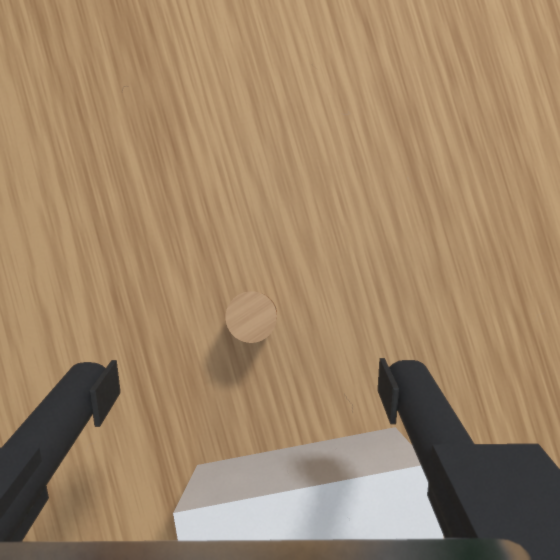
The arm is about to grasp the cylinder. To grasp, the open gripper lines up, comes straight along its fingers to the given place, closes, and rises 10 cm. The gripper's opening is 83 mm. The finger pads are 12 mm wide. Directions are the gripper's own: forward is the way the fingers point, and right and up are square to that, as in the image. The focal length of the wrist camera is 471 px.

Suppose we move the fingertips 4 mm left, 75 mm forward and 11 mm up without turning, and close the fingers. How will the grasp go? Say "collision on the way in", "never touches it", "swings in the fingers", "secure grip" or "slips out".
slips out

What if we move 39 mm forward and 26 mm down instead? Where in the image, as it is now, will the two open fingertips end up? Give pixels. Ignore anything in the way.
[156, 384] and [355, 383]

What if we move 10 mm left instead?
[87, 377] and [346, 375]

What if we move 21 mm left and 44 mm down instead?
[73, 489] and [311, 487]

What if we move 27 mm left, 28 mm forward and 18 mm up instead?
[64, 294] and [290, 292]

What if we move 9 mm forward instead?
[127, 363] and [372, 361]

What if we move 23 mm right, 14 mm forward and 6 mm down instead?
[197, 371] and [433, 369]

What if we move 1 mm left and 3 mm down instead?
[116, 385] and [373, 383]
